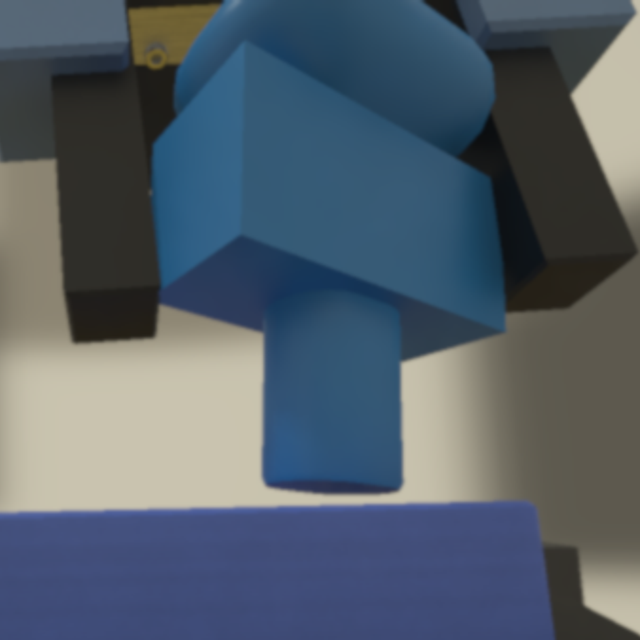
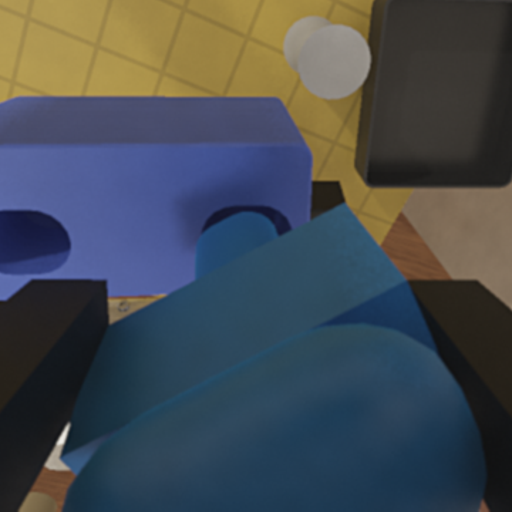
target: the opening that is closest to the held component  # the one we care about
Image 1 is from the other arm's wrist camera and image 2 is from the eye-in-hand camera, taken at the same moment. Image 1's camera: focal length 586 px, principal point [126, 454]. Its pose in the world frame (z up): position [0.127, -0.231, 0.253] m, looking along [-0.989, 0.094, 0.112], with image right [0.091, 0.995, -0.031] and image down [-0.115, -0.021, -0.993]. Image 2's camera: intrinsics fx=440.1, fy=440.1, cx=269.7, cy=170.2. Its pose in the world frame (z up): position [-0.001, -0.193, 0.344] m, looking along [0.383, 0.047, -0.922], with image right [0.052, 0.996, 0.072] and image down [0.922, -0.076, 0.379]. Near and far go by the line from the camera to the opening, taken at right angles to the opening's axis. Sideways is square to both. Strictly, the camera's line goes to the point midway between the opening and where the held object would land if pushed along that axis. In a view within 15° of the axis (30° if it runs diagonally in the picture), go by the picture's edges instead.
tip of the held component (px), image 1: [331, 488]
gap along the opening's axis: 3.2 mm
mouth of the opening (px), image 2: [247, 237]
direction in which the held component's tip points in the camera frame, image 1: [-0.05, 0.99, -0.16]
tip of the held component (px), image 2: [236, 243]
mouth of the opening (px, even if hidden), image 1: [353, 512]
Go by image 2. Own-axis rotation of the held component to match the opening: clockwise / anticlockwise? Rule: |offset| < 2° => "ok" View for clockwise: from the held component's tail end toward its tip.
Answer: clockwise
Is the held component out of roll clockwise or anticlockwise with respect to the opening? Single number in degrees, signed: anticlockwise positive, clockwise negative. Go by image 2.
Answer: 27
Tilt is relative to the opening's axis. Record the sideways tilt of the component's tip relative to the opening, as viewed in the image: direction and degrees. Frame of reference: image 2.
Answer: Left, 4°
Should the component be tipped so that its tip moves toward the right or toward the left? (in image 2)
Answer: Its tip should move toward the right.
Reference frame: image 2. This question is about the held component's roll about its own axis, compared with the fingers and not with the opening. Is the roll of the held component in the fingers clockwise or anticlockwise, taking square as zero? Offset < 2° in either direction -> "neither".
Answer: anticlockwise
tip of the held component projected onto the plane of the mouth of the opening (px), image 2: [236, 236]
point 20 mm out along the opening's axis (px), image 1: [341, 364]
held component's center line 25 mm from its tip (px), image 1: [330, 309]
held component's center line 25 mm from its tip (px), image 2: [248, 312]
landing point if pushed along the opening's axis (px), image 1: [333, 512]
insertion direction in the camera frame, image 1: [0.02, 0.99, -0.16]
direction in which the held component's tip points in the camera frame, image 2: [-0.16, -0.33, 0.93]
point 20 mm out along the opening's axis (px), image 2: [250, 286]
